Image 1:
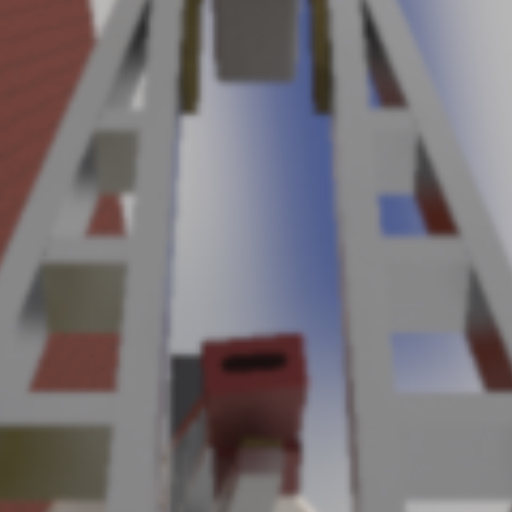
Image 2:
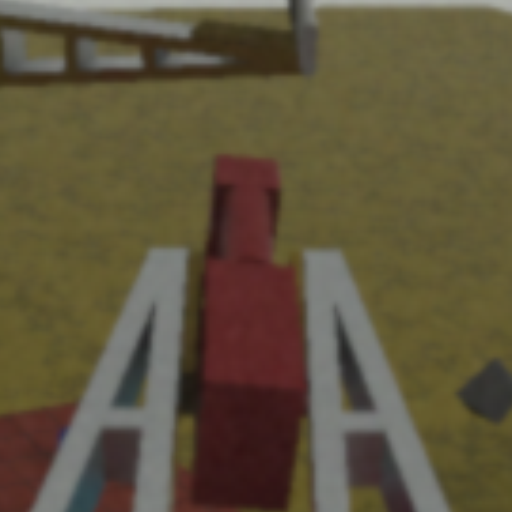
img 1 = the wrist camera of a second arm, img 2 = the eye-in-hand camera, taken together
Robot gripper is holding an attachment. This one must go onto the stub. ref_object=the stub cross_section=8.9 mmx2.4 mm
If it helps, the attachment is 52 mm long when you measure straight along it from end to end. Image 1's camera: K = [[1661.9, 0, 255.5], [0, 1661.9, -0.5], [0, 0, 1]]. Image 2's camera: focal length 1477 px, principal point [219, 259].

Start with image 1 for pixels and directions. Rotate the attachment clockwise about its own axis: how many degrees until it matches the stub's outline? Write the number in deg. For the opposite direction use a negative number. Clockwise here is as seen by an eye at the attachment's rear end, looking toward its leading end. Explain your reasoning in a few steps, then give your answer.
Across its leading end, its midline runs from [201, 367] to [306, 357]
Matched to the stub, that would run from [201, 362] to [306, 362]
So it's rolled about 5° clockwise
Answer: -5

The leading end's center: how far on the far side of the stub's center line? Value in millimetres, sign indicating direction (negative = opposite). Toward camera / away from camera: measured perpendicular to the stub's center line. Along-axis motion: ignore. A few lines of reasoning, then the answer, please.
Image 1: leading end at [254, 362], stub at [255, 73]
Image 2: leading end at [241, 209], stub at [309, 51]
Let g be the gap along the axis, d the offset away from image 1's camera, and s the offset to the right in image 1
s ≈ -0.3 mm
In image 1 it looks 38.8 mm out along the axis: 0.49 g - 0.87 d = 38.8
In image 2 it looks -11.3 mm across the axis (right is positive): 0.98 d + 0.19 s = -11.3
Solving: g = 58.8 mm, d = -11.5 mm
Answer: -11.5
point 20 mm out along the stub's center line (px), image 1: [255, 156]
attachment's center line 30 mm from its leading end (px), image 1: [254, 430]
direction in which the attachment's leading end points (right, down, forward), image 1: [0.00, -0.53, -0.85]
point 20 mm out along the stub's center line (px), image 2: [316, 95]
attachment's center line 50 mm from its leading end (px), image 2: [247, 438]
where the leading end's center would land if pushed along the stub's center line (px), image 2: [236, 52]
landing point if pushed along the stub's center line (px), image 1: [253, 169]

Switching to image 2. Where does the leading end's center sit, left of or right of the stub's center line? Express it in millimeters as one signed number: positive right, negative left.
-11.4
